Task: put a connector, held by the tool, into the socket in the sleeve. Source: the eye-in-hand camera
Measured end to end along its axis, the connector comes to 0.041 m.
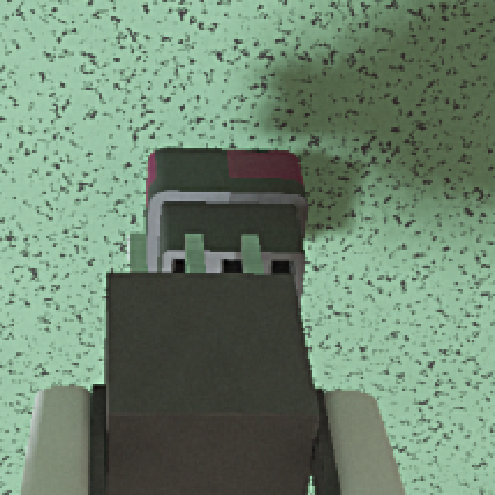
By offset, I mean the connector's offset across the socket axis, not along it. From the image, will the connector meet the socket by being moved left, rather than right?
No
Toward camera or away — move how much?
21.0 mm away from the camera.
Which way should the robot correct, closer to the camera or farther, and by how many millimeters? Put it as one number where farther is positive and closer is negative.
+21.0 mm
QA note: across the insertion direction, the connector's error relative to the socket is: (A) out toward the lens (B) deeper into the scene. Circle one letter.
A
